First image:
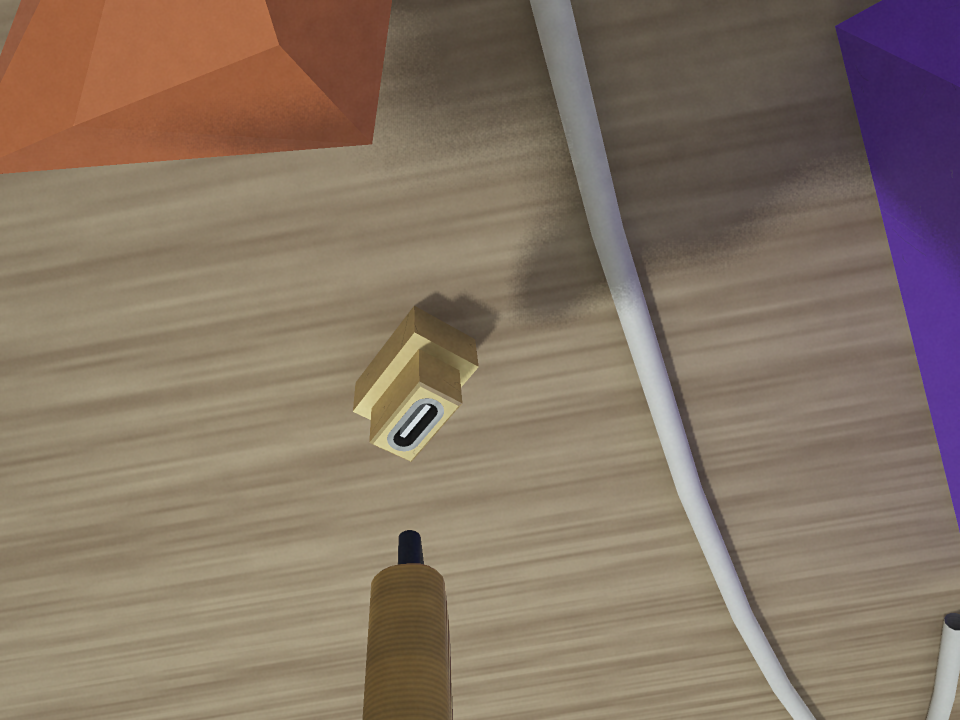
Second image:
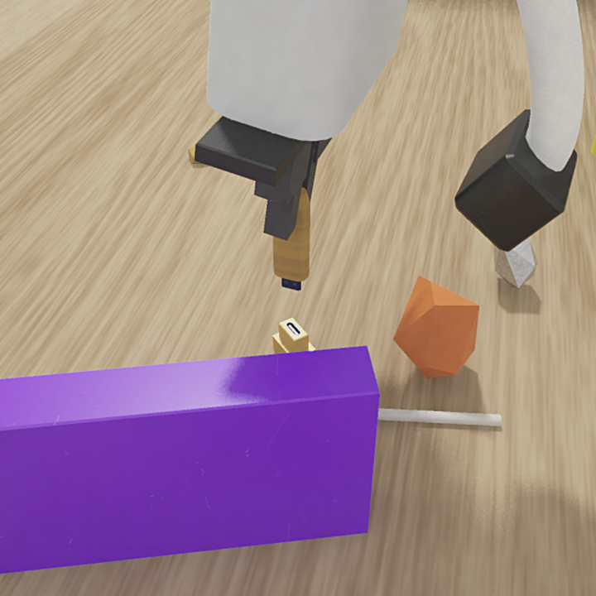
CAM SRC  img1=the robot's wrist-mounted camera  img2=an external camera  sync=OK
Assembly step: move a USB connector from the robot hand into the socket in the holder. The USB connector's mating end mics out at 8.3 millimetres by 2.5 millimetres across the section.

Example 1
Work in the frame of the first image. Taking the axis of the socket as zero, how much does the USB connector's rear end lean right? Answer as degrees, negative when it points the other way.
-0.7
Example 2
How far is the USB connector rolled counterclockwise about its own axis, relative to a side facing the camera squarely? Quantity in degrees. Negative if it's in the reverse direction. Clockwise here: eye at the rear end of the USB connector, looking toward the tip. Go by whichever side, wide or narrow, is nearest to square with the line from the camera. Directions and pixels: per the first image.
5.7
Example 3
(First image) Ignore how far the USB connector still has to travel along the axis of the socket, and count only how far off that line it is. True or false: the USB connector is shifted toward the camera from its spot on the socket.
False
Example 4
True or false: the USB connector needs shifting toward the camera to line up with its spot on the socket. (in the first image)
True
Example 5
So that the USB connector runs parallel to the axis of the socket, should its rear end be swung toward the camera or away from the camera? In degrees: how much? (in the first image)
away, 0.8°
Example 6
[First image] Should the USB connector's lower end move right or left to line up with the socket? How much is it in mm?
right, 0.5 mm
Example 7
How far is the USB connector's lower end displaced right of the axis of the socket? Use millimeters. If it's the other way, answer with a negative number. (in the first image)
-0.5
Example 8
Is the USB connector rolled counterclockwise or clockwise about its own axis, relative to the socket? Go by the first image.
counterclockwise
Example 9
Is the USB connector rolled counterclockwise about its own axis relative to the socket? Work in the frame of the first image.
yes
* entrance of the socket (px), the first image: (415, 425)
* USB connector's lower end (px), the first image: (412, 553)
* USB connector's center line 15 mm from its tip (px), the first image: (410, 672)
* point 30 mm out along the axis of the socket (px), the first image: (417, 611)
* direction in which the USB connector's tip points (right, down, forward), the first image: [-0.06, -0.57, 0.82]
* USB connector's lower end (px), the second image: (291, 287)
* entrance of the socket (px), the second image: (293, 328)
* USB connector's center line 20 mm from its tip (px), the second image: (291, 247)
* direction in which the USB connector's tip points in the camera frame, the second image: [0.00, 0.76, 0.65]
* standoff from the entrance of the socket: 21.7 mm
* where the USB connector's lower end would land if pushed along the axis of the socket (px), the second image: (292, 327)
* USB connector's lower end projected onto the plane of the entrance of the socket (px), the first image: (411, 428)
